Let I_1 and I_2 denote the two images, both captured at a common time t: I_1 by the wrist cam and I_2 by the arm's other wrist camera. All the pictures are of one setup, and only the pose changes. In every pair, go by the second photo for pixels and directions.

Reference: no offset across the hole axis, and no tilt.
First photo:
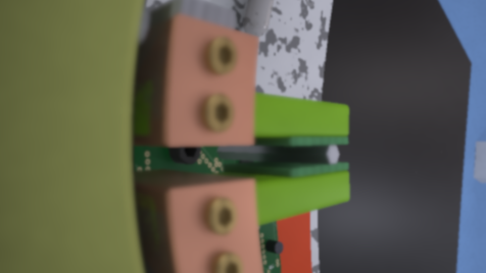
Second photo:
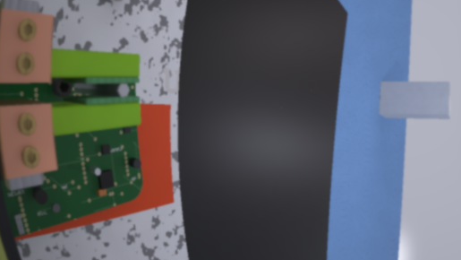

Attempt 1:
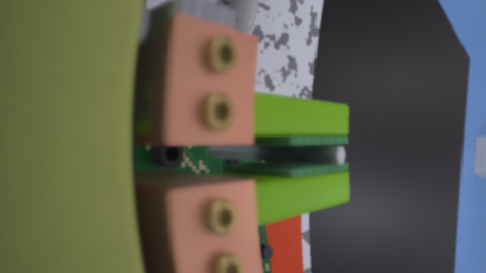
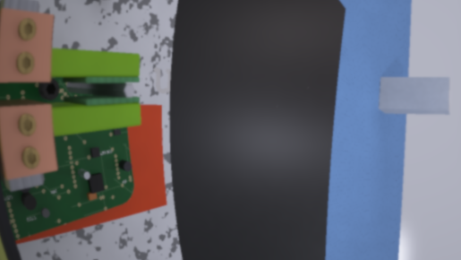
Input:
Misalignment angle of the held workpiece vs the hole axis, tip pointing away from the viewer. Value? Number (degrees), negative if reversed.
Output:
-9

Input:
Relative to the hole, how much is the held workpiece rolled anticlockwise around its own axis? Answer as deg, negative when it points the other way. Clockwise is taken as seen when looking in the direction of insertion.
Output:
-1
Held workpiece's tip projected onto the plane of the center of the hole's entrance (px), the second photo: [56, 85]

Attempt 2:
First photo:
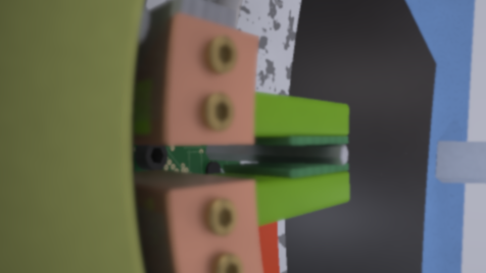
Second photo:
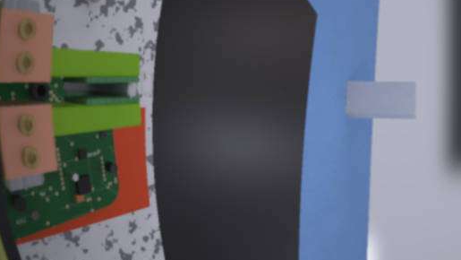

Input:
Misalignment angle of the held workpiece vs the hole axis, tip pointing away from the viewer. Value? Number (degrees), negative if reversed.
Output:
-7

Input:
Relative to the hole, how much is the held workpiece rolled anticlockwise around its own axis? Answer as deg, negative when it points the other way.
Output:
12
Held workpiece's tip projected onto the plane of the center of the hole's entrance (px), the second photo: [46, 85]

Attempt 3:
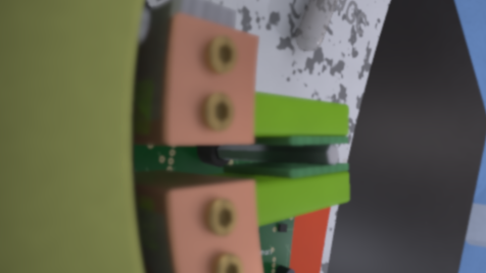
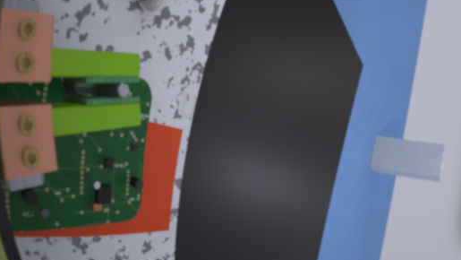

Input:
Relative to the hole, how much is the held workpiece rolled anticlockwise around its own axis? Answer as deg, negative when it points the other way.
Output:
-2
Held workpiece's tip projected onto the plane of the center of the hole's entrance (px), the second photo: [77, 87]

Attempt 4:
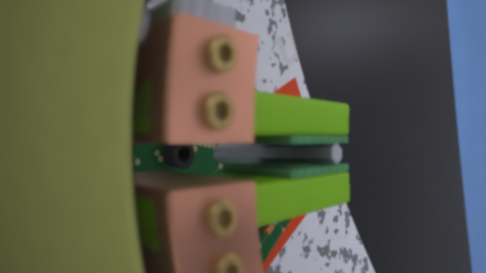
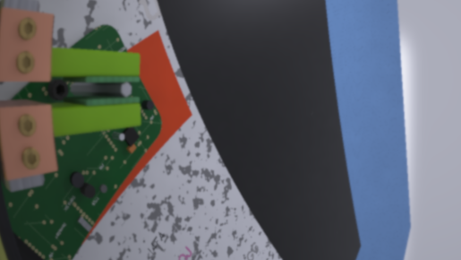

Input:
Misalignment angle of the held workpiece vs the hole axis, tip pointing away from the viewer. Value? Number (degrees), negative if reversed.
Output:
-3

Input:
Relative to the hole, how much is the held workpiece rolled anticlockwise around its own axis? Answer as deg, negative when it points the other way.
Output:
-12
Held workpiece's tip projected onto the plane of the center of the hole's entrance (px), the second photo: [58, 88]

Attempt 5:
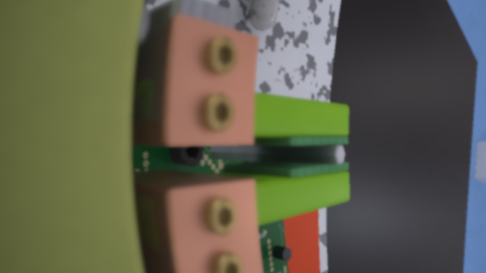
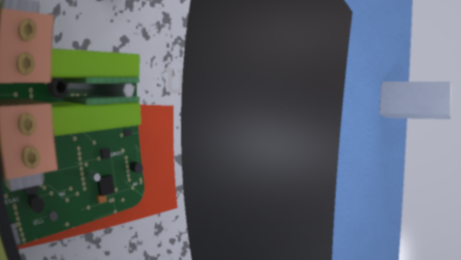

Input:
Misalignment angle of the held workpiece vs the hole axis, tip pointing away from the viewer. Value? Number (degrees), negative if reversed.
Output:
-8

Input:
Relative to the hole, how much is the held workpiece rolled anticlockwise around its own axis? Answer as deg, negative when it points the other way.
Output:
2
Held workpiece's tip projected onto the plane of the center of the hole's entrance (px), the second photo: [63, 87]
